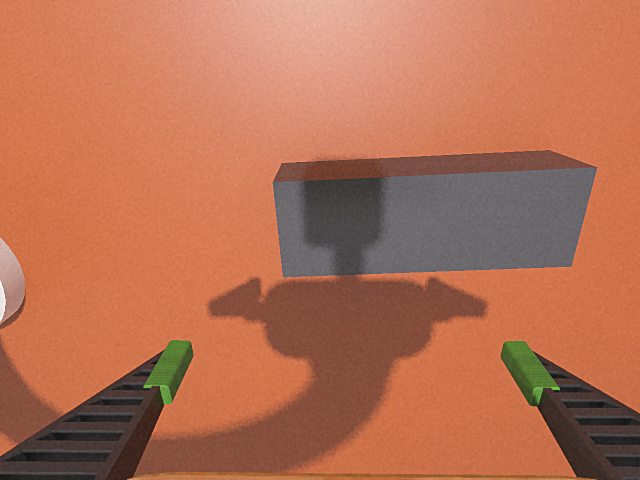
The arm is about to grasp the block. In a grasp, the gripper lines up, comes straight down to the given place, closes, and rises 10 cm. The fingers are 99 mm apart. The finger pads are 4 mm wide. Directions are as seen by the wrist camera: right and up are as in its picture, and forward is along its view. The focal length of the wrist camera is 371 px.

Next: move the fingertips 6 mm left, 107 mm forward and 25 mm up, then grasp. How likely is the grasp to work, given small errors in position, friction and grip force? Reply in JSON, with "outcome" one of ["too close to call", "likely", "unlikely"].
{"outcome": "unlikely"}

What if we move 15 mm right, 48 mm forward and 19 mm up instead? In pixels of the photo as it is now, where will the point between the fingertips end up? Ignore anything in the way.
(371, 276)

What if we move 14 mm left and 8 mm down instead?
(302, 374)

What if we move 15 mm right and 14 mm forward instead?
(386, 337)

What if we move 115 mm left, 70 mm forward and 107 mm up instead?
(111, 99)

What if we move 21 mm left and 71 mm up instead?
(279, 126)

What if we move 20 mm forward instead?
(342, 332)

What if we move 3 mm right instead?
(354, 348)

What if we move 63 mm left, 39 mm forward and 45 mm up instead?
(192, 216)
